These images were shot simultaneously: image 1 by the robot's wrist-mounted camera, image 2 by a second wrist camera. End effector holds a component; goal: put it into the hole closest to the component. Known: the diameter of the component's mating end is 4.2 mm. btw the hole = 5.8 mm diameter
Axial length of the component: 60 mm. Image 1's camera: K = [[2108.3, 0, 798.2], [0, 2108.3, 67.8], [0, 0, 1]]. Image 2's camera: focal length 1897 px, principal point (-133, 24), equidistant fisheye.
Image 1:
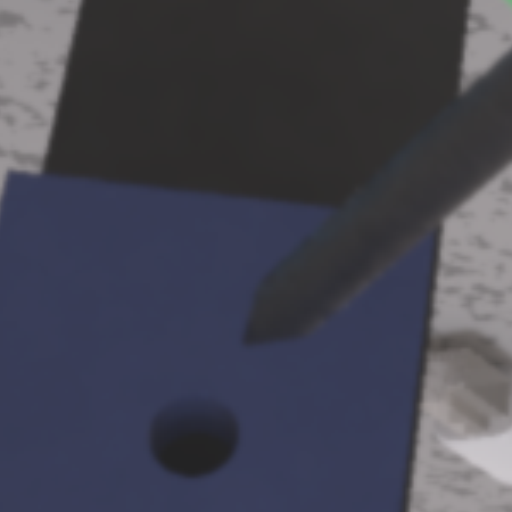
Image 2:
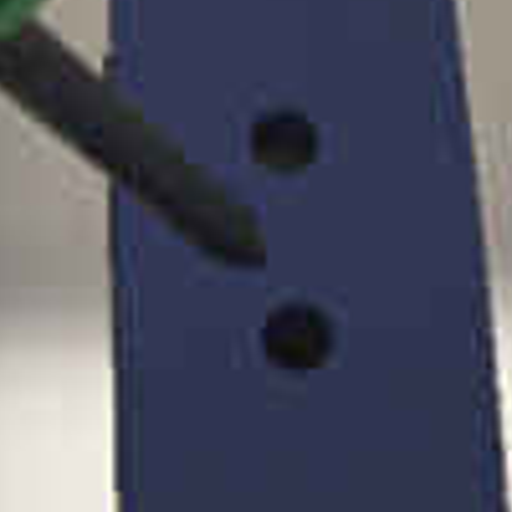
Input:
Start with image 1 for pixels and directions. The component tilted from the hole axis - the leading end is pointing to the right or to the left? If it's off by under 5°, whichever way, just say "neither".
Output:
Left
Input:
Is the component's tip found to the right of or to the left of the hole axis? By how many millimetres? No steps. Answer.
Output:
Right, 3.4 mm
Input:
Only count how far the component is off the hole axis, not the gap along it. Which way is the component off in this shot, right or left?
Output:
It's off to the right.
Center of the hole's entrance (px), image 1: (194, 435)
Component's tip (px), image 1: (247, 341)
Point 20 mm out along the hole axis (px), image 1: (187, 319)
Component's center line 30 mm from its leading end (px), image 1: (477, 137)
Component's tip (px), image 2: (262, 264)
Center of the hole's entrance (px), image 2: (298, 337)
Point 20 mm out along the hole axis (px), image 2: (313, 242)
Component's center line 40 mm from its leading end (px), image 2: (2, 42)
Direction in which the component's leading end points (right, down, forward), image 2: [0.51, 0.39, 0.77]
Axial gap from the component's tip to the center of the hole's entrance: 17.0 mm
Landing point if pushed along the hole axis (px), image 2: (255, 342)
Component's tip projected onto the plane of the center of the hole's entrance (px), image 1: (246, 436)
